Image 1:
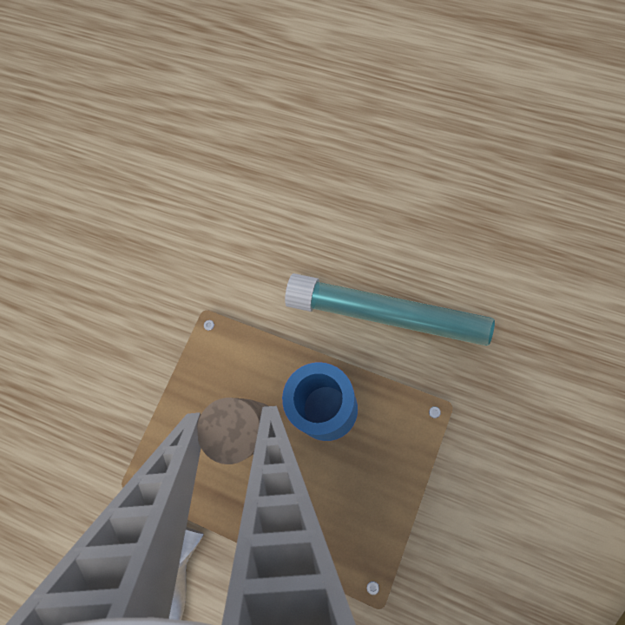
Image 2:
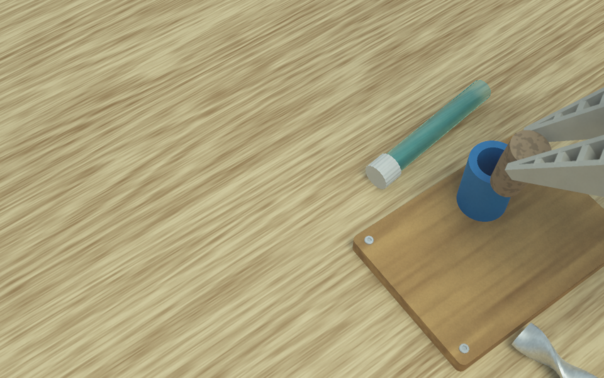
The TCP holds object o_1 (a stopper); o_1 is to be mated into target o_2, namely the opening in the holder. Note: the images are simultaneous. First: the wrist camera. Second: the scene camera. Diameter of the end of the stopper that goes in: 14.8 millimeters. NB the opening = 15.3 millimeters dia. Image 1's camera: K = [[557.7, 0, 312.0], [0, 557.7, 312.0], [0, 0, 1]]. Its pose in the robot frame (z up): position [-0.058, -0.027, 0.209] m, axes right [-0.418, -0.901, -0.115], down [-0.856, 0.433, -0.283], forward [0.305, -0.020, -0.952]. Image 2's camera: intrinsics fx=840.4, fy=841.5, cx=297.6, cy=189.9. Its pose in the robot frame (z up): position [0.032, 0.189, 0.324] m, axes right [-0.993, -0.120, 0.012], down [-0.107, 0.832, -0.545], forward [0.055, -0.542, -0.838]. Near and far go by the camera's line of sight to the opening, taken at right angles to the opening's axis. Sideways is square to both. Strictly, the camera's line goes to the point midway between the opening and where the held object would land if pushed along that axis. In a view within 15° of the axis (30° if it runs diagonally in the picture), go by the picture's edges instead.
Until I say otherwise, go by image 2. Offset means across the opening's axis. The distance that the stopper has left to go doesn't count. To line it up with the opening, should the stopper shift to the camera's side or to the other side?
the other side
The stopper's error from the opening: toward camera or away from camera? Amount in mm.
Toward camera, 17.5 mm.
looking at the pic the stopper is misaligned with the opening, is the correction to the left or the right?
to the left
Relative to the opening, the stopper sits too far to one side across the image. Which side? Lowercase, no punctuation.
right
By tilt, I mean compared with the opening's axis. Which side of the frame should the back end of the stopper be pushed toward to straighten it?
Left
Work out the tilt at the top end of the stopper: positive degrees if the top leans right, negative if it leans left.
+8.1°
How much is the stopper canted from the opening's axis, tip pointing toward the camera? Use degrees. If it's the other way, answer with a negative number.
-3.1
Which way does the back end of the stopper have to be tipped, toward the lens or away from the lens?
Away from the lens
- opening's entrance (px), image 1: (317, 397)
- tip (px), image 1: (256, 424)
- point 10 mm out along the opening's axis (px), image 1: (314, 393)
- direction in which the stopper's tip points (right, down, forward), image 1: [0.15, 0.14, 0.98]
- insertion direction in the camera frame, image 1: [0.12, 0.28, 0.95]
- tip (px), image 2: (505, 182)
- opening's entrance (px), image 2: (495, 162)
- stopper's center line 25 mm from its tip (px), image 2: (528, 151)
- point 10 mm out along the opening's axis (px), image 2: (500, 148)
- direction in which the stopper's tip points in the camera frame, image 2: [-0.12, 0.45, 0.89]
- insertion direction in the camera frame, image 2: [-0.01, 0.55, 0.84]
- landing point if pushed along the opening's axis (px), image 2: (498, 200)
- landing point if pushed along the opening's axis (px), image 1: (264, 427)
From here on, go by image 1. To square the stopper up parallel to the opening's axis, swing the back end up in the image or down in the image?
up
